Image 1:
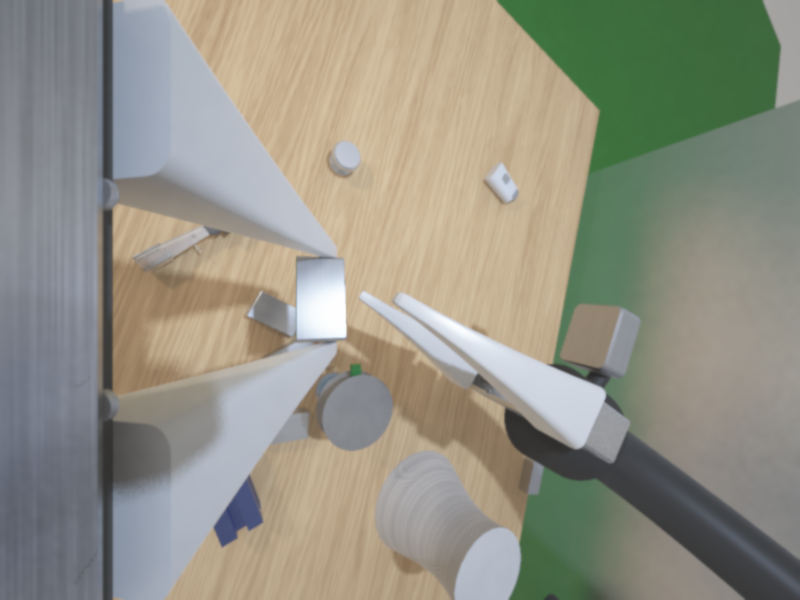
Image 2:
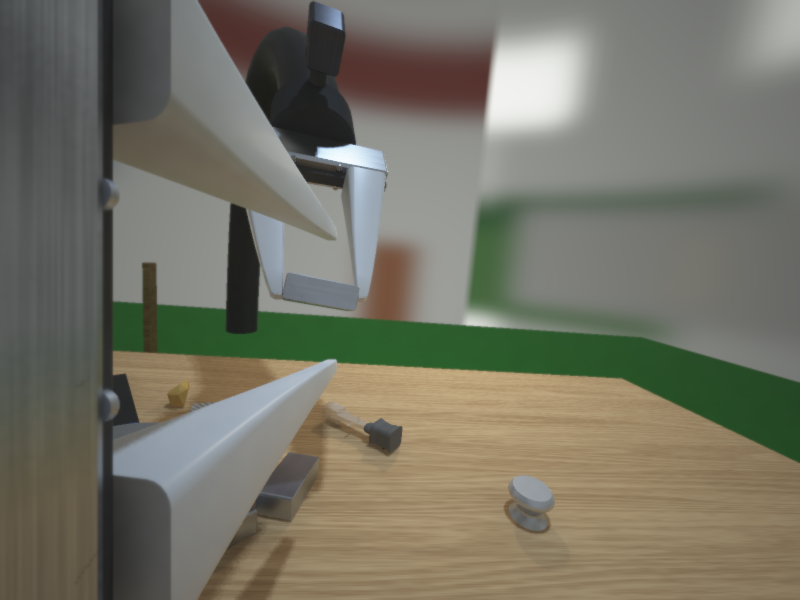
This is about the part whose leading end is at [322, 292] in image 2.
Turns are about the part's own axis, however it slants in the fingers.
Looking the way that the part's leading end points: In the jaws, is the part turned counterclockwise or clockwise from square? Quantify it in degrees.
8° counterclockwise

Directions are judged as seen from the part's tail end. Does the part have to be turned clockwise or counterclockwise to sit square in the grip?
clockwise
